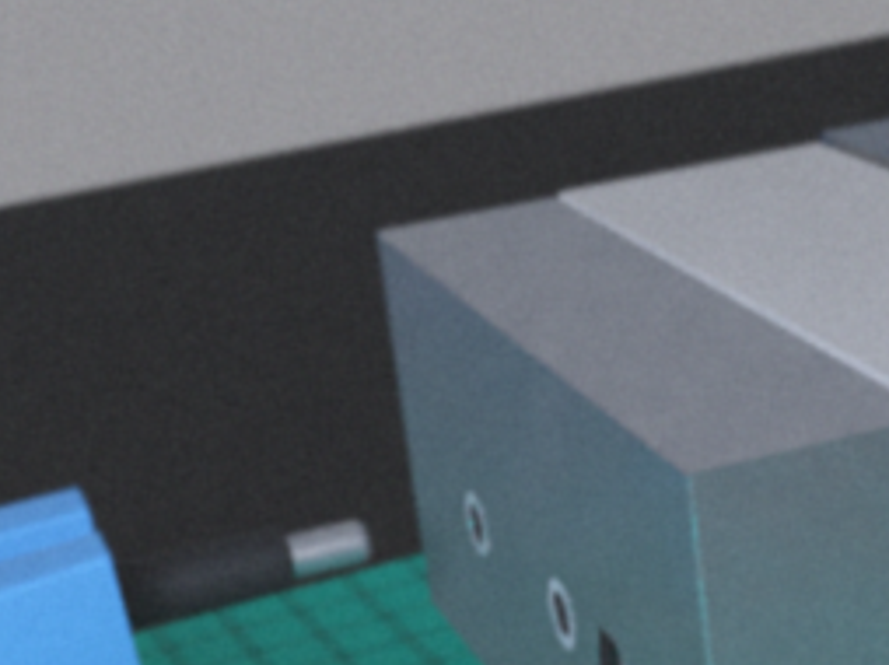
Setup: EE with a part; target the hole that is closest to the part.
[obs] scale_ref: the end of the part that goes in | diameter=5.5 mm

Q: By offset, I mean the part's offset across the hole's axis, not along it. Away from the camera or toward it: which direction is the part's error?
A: Away from the camera.

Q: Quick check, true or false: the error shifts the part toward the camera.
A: False

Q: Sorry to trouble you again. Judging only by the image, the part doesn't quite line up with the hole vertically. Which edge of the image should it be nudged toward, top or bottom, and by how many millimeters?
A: Bottom, 1 mm

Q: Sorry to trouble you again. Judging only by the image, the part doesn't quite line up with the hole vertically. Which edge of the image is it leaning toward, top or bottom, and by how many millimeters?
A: Top, 1 mm
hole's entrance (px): (476, 523)
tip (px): (364, 539)
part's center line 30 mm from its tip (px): (138, 593)
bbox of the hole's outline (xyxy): [470, 502, 483, 545]
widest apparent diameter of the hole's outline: 43 px
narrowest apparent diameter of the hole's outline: 10 px
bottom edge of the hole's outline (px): (481, 545)
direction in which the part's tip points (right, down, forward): [0.92, -0.20, 0.34]

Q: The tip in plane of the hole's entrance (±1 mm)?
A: no
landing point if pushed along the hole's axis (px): (468, 515)
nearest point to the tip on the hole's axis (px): (371, 548)
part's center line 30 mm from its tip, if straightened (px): (138, 593)
